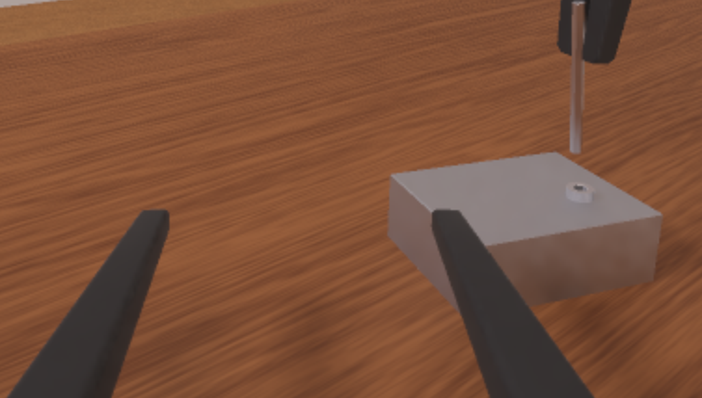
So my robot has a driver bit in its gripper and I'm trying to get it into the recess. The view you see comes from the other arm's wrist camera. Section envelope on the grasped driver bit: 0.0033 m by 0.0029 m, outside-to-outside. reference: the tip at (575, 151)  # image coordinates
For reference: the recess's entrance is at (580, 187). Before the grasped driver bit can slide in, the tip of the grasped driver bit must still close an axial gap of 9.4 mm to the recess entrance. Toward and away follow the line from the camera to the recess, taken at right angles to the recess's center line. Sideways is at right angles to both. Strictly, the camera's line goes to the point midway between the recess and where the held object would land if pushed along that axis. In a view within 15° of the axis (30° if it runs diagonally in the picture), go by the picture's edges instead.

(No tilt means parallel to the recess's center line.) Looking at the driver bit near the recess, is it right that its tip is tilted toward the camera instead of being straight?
No
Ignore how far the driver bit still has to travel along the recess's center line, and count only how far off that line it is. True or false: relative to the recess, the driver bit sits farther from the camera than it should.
True
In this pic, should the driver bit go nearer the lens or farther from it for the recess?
Nearer
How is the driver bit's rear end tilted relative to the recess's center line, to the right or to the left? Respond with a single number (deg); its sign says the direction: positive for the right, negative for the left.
-4.1
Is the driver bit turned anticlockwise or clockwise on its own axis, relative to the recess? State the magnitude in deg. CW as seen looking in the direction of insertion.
Can't tell exactly from this view: probably between 7.0° clockwise and 61.0° anticlockwise. I'd look again from closer, or from another side.
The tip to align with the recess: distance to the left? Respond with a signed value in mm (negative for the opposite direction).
-2
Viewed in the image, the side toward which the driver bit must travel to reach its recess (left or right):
Right
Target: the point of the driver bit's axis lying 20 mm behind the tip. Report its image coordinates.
(577, 86)
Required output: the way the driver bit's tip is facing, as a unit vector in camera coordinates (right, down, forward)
[0.13, 0.90, 0.41]
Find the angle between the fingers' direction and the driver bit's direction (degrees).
16.2°
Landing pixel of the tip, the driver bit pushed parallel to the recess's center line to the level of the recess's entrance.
(572, 182)
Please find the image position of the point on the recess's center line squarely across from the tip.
(584, 155)
